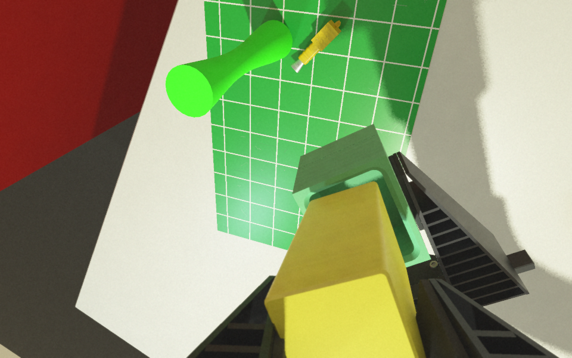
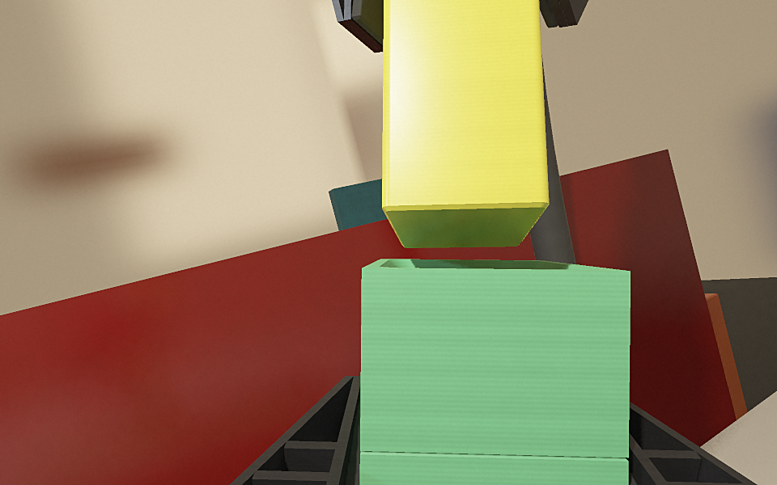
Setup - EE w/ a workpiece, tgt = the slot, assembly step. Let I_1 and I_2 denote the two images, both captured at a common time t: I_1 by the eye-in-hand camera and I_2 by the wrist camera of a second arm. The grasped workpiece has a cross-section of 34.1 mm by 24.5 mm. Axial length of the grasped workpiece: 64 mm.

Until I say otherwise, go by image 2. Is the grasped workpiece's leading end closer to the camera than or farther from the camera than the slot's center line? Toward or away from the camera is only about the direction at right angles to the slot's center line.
Farther
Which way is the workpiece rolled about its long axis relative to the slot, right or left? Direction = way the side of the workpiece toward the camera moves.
Left
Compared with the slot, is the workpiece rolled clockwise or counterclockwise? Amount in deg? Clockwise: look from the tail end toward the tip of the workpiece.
5° clockwise
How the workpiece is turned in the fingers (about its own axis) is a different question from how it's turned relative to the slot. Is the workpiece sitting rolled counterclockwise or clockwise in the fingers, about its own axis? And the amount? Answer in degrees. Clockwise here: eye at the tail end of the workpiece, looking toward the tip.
21° counterclockwise
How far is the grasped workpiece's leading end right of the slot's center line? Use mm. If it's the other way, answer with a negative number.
-2.1
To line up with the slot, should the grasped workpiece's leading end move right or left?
Right
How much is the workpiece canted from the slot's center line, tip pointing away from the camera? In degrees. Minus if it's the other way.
-10
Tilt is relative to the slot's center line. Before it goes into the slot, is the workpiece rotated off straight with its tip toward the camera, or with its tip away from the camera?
It's rotated with its tip toward the camera.
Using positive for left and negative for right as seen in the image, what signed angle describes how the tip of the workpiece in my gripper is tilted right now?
-2°
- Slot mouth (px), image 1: (362, 227)
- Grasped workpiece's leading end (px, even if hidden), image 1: (357, 235)
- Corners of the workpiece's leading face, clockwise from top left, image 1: (310, 202), (375, 182), (404, 268), (341, 284)
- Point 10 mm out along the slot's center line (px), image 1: (364, 242)
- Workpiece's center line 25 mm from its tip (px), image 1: (355, 268)
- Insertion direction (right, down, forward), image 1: [0.11, -0.40, 0.91]
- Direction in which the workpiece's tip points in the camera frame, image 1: [0.19, -0.25, 0.95]
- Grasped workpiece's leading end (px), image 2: (462, 231)
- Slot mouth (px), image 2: (473, 263)
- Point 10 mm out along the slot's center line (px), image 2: (474, 206)
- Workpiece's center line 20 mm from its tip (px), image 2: (460, 125)
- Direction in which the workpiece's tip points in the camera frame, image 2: [-0.01, 0.98, -0.17]
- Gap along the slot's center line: 5.6 mm
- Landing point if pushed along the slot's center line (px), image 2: (461, 263)
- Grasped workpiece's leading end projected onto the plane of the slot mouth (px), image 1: (356, 227)
